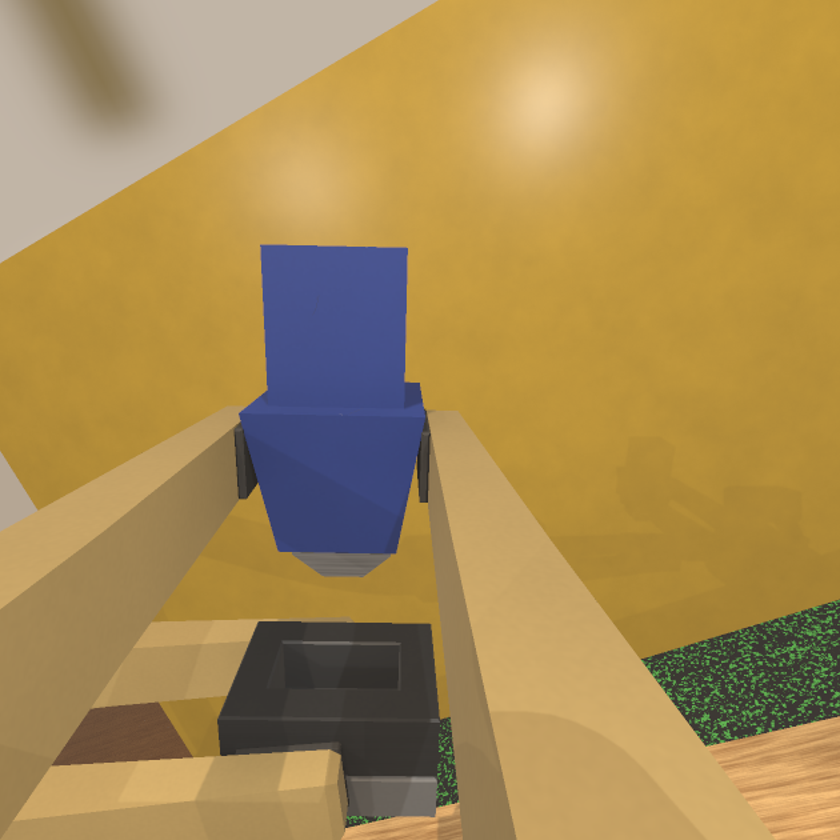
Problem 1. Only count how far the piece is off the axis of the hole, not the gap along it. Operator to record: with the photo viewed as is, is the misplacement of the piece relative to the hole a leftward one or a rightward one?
Rightward
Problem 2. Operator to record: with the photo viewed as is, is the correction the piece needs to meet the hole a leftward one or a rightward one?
Leftward
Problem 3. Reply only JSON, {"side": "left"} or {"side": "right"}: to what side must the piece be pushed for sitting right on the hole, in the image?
{"side": "left"}
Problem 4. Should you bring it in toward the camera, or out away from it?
In toward the camera
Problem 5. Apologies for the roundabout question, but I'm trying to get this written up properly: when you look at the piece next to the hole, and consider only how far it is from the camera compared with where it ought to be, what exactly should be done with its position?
Move it closer to the camera
